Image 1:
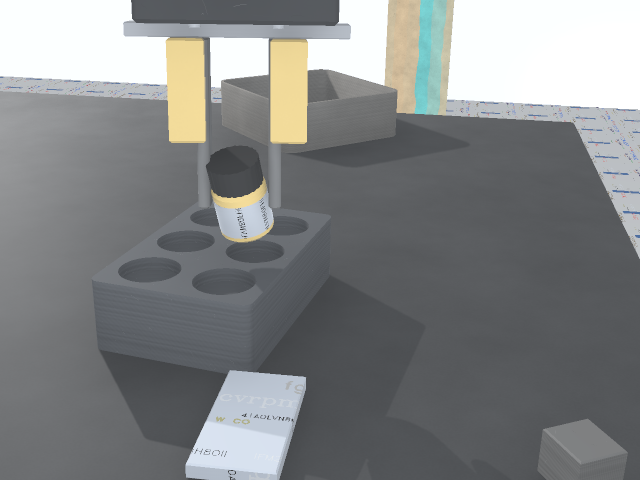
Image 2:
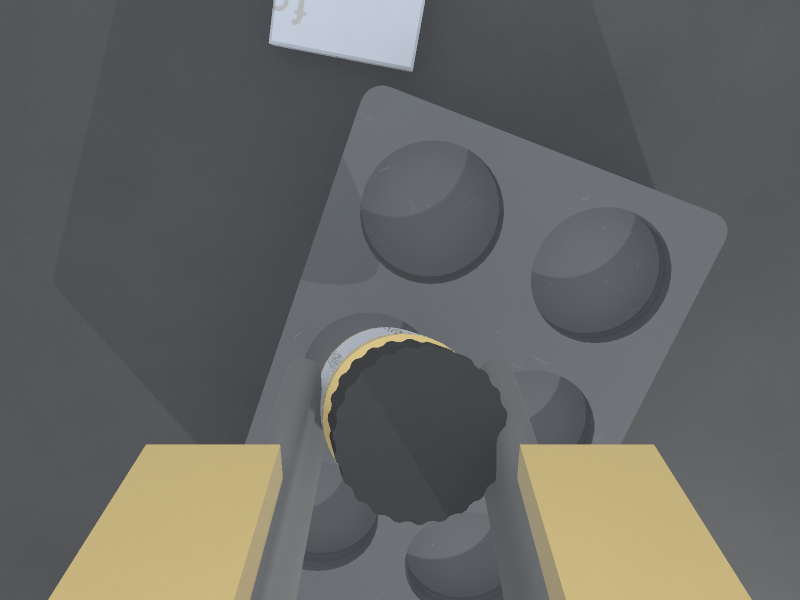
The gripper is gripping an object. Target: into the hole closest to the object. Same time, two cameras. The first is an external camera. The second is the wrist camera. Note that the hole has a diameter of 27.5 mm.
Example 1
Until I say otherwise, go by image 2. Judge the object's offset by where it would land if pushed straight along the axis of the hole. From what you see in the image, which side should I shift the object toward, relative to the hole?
The left
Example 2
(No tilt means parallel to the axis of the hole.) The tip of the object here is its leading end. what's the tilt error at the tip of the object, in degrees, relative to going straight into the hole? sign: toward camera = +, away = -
-16°
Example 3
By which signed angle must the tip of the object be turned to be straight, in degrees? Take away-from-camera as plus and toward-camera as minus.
-16°
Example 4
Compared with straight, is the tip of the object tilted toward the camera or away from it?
The tip is tilted 16° away from the camera.
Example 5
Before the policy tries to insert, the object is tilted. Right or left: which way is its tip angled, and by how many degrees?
Left, 8 degrees
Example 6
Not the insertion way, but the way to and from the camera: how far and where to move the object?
2.1 mm farther from the camera
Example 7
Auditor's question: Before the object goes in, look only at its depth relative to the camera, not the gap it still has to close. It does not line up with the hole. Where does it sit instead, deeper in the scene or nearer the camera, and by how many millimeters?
Nearer the camera, 2.1 mm
